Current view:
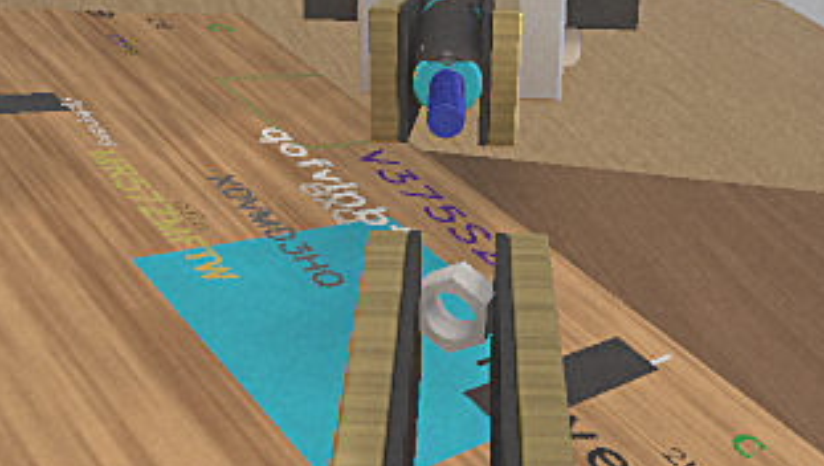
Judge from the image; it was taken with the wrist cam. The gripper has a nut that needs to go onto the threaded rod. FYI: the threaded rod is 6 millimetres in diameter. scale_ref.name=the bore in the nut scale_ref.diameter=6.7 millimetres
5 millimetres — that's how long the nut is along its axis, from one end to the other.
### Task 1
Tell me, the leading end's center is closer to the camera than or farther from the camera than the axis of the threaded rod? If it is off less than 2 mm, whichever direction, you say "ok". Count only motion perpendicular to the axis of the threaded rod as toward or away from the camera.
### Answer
farther

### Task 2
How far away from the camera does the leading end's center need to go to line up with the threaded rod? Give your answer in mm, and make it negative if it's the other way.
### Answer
-10

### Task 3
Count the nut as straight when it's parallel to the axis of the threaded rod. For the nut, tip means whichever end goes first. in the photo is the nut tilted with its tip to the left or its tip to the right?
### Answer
right

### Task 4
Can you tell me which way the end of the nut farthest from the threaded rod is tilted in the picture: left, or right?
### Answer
Left

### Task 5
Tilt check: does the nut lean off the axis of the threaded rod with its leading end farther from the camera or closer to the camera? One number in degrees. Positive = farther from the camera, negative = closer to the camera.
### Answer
7
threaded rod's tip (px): (445, 122)
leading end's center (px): (463, 297)
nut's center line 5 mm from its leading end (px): (449, 315)
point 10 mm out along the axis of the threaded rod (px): (443, 152)
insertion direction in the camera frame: [0.00, -0.50, 0.87]
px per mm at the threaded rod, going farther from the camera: 5.8
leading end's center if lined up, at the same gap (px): (439, 234)
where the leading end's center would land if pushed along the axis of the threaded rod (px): (465, 178)
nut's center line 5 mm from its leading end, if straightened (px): (463, 321)
